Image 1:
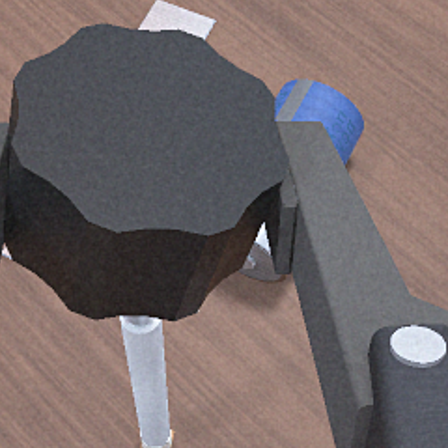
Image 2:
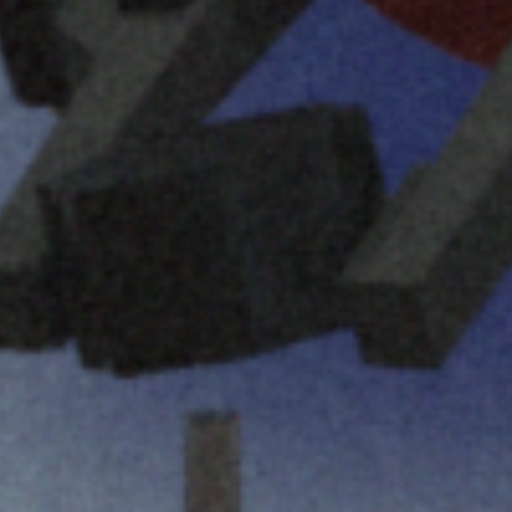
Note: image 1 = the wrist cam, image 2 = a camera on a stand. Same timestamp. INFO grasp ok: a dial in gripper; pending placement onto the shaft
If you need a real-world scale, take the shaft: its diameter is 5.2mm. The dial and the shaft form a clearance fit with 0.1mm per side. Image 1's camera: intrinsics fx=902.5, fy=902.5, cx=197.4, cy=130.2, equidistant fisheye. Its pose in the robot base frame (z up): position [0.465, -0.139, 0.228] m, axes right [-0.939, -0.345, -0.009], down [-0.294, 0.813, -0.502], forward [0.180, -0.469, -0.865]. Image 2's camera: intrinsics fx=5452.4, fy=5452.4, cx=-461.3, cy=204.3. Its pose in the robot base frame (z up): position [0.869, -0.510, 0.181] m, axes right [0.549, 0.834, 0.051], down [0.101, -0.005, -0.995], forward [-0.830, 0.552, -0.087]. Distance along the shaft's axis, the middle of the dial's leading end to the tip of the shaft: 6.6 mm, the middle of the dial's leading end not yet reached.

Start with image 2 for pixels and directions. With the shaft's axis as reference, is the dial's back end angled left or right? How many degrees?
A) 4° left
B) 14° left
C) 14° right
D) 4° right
B

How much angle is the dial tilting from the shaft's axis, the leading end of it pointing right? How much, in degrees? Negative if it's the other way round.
14

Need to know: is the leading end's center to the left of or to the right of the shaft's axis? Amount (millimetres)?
3.0 mm right

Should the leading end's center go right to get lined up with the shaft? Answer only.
No

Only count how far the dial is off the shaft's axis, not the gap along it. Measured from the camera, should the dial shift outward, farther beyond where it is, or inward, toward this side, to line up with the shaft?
Inward
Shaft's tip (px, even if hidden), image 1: (126, 193)
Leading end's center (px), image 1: (125, 215)
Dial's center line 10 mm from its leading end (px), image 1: (139, 163)
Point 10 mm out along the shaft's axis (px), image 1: (121, 151)
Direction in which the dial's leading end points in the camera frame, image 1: [-0.22, 0.65, 0.72]
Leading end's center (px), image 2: (245, 330)
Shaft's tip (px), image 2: (212, 413)
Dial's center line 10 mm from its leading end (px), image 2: (219, 225)
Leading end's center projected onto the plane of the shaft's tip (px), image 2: (245, 401)
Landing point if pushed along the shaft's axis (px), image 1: (128, 241)
